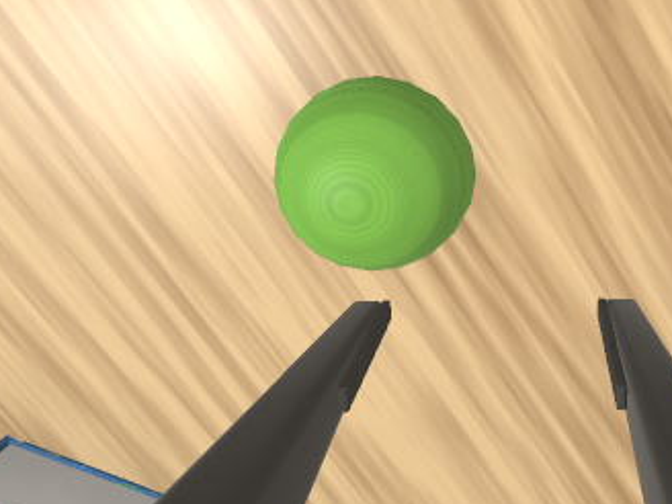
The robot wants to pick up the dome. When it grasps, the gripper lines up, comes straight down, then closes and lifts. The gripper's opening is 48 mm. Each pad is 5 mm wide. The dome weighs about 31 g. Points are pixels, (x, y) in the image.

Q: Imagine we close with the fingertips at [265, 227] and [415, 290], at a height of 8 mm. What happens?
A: It slips out as the fingers close.
